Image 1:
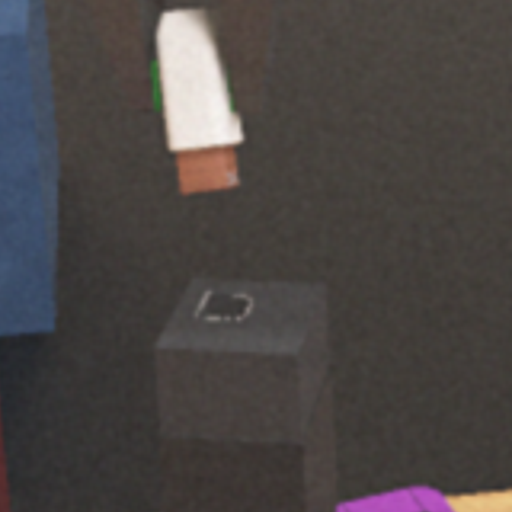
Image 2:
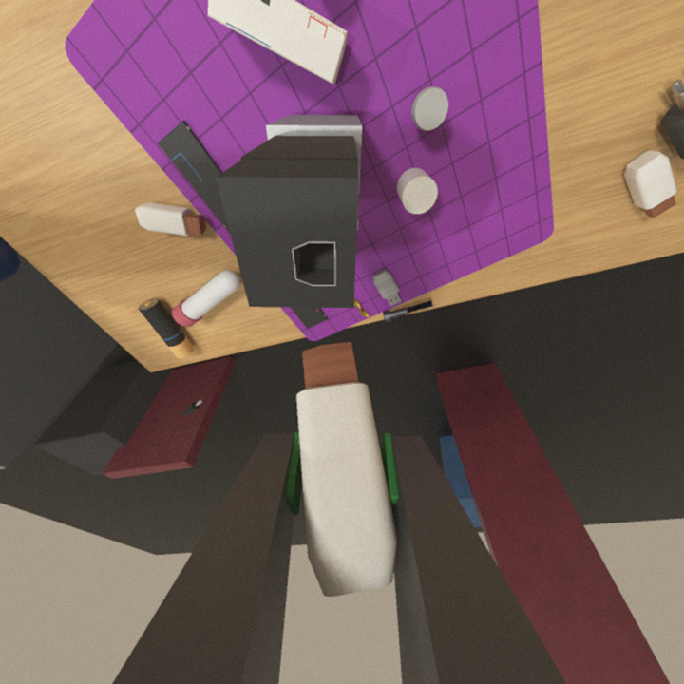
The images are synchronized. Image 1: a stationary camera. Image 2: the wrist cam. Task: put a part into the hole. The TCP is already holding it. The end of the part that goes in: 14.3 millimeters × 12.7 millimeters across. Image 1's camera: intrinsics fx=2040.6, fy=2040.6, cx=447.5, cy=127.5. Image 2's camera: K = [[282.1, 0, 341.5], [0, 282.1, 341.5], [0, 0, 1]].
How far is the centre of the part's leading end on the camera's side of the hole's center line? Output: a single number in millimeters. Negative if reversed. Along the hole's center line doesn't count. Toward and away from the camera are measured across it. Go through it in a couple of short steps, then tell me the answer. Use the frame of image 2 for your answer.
Image 2: tip at (327, 356), hole at (314, 265)
Image 1: tip at (211, 189), hole at (225, 307)
Let g be the gap along the axis, d the offset away from image 2's camera, and s the offset to the right in image 2
s ≈ 6.8 mm
In image 2 it looks 23.2 mm out along the axis: 0.46 g + 0.89 d - 0.07 s = 23.2
In image 1 it looks 32.2 mm out along the axis: 0.9 g + 0.41 d + 0.17 s = 32.2
Solving: g = 29.3 mm, d = 11.5 mm
=> -11.5
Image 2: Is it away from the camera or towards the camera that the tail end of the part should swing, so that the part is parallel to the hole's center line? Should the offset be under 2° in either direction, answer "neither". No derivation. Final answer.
Towards
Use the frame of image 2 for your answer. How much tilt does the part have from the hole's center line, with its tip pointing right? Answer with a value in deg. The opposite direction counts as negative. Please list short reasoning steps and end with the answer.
Tip at (327, 356)
30 mm back along its center line: (342, 475)
If it were straight, that would be at (319, 463)
The difference has a component of 28.0 px right
At about 4.7 px/mm, that's 28.0 / 4.7 = 6.0 mm
Its tail end leans asin(6.0 / 30) = 12° that way, so its tip points left
=> -12
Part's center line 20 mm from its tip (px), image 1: (202, 116)
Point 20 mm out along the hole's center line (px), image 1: (220, 240)
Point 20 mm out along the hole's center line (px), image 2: (308, 299)
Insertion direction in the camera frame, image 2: [0.01, -0.67, 0.75]
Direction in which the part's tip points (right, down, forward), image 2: [-0.14, -0.87, 0.47]
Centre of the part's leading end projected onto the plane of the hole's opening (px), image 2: (331, 297)
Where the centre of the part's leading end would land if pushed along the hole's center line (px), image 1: (217, 286)
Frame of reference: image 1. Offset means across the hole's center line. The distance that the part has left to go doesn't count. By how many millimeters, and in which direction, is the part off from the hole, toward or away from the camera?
13.4 mm away from the camera
